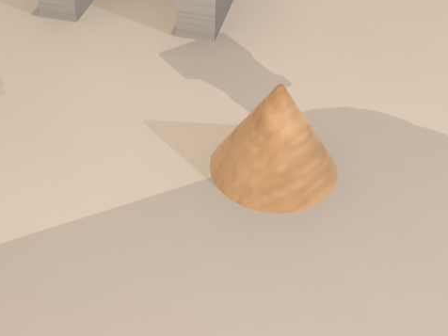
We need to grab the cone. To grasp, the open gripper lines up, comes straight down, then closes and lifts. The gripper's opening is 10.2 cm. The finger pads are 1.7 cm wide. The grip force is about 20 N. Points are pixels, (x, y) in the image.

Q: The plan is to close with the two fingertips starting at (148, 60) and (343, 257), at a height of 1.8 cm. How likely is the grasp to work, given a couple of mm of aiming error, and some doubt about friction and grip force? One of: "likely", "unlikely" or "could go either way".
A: unlikely
